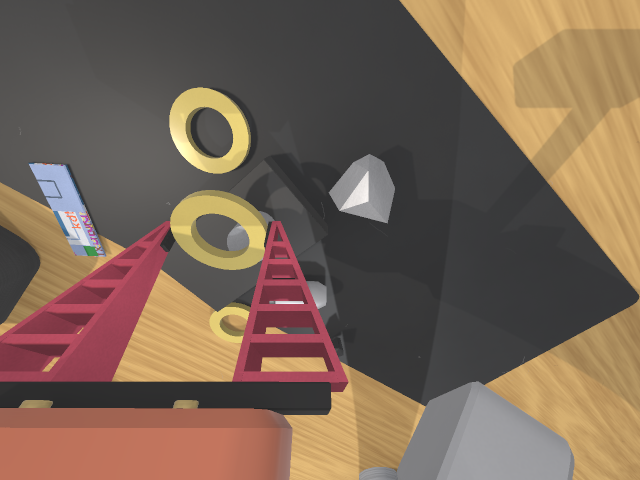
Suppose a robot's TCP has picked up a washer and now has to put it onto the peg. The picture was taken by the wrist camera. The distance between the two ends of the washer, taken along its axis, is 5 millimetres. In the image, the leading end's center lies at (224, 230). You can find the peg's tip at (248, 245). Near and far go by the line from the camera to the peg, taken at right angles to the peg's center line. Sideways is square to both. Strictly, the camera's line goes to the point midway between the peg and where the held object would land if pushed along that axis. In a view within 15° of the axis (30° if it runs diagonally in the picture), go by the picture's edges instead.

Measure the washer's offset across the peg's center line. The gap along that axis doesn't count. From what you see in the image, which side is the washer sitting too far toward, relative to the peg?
The left
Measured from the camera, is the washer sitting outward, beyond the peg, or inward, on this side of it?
Inward
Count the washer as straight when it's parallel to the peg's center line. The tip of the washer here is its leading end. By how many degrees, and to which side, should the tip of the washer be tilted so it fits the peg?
8° to the right
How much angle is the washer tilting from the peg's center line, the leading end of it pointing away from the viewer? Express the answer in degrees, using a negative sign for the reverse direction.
-10
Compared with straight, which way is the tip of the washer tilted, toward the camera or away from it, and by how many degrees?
Toward the camera, 10°
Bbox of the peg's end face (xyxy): [226, 225, 269, 263]
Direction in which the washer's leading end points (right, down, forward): [0.00, -0.63, 0.78]
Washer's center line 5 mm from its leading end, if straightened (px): (220, 235)
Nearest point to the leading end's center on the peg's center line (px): (244, 250)
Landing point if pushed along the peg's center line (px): (229, 225)
